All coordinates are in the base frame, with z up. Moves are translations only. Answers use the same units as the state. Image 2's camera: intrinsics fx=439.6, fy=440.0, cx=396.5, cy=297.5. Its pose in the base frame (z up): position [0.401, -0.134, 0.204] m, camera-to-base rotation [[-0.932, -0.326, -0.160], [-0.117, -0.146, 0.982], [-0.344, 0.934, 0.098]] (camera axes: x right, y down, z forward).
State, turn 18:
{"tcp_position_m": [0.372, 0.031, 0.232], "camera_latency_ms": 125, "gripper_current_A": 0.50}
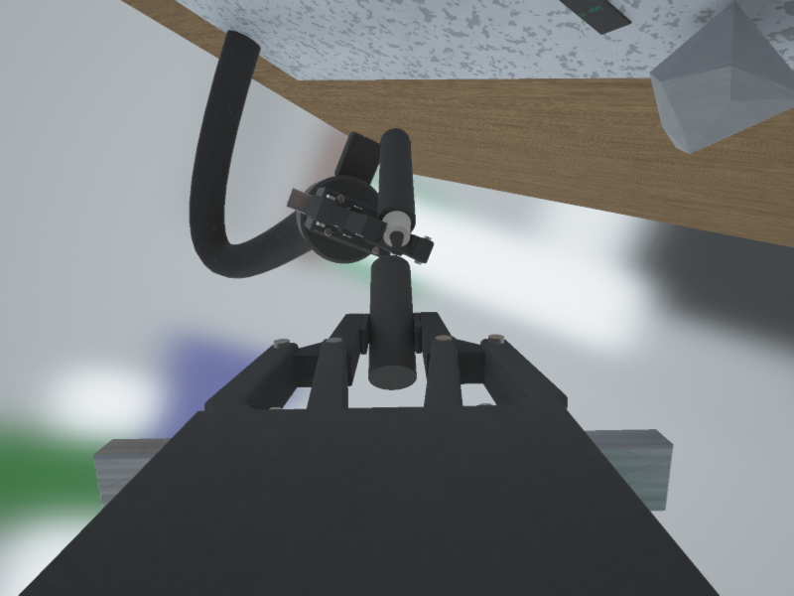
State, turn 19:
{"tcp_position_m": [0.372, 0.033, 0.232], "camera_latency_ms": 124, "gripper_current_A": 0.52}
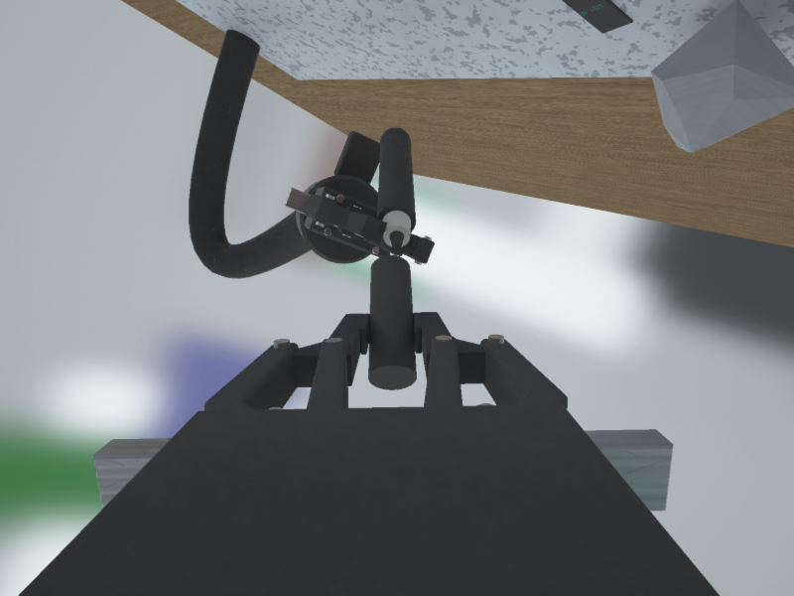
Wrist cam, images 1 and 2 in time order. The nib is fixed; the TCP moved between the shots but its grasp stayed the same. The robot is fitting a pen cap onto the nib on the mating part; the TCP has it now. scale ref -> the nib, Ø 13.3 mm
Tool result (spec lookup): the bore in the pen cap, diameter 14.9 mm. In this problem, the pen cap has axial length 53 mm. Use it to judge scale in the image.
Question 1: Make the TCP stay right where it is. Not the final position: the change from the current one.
[0.000, 0.000, 0.000]

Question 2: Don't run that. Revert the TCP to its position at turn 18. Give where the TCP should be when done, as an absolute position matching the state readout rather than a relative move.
[0.372, 0.031, 0.232]
